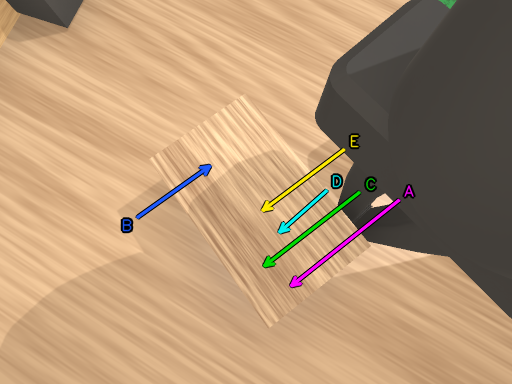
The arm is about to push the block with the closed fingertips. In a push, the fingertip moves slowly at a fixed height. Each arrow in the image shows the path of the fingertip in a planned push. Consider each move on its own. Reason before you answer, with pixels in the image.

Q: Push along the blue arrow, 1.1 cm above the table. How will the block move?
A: Center of mass: (256, 211)
Path: (137, 217) to (209, 166)
Looking along the push, its line passes 4.6 cm left of the center of mass.
Pushing on the left turns it clockwise.
Answer: It slides, and turns clockwise by about 30° (seen from above).

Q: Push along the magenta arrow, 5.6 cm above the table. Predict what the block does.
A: Center of mass: (256, 211)
Path: (398, 200) to (291, 285)
Looking along the push, its line passes 4.2 cm left of the center of mass.
Pushing on the left turns it clockwise.
Answer: It slides, and turns clockwise by about 40° (seen from above).
